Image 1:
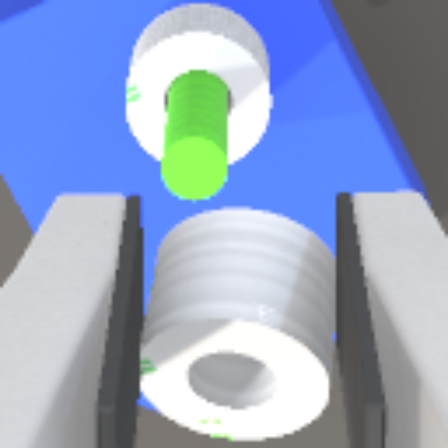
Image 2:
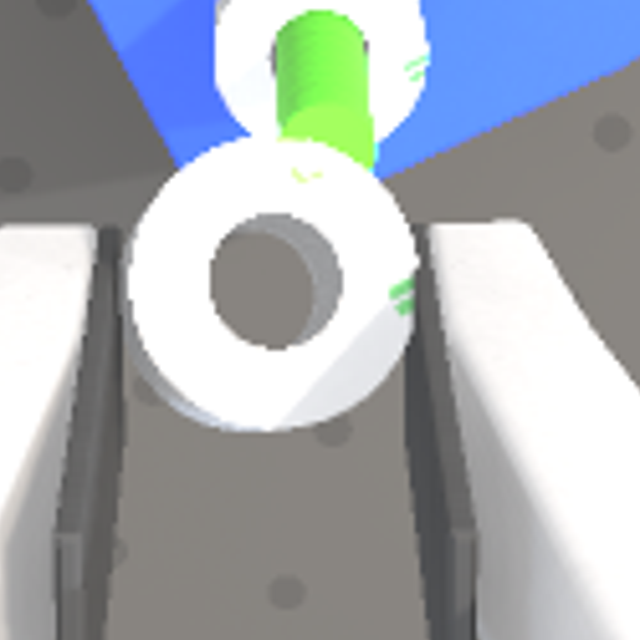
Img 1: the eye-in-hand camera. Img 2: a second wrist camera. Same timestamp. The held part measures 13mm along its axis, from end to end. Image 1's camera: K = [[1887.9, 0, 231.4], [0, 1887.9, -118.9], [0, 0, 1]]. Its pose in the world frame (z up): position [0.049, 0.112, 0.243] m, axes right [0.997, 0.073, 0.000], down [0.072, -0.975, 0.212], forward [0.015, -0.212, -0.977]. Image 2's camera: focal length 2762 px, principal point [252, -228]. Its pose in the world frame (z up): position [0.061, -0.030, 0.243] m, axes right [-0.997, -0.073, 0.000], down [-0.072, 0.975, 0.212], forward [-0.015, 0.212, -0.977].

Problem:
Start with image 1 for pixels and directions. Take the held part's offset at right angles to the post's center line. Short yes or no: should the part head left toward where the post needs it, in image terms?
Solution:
Yes
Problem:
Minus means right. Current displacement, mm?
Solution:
-5.5 mm
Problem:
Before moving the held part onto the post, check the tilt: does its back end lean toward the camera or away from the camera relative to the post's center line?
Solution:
Away
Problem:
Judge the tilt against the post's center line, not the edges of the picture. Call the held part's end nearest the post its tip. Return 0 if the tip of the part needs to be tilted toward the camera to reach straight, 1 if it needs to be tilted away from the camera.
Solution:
1
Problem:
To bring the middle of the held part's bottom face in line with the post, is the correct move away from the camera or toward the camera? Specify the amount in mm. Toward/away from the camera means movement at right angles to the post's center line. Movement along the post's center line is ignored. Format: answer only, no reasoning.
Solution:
Away, 0.3 mm
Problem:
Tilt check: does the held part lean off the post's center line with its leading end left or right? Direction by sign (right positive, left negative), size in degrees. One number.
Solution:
6
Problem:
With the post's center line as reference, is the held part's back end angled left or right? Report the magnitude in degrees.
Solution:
Left, 6°
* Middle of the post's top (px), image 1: [194, 168]
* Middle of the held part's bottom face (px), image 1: [248, 268]
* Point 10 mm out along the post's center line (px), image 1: [192, 204]
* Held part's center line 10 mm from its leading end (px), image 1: [235, 355]
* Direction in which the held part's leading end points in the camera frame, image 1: [0.12, -0.62, 0.77]
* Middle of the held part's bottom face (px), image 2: [251, 294]
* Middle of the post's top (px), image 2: [327, 150]
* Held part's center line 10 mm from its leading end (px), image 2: [270, 283]
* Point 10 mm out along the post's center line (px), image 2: [331, 199]
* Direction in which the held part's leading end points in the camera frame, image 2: [-0.12, 0.25, 0.96]
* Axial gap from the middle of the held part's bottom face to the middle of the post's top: 26.1 mm
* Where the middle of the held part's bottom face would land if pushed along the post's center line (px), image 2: [251, 152]
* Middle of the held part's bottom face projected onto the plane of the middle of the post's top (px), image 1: [246, 167]
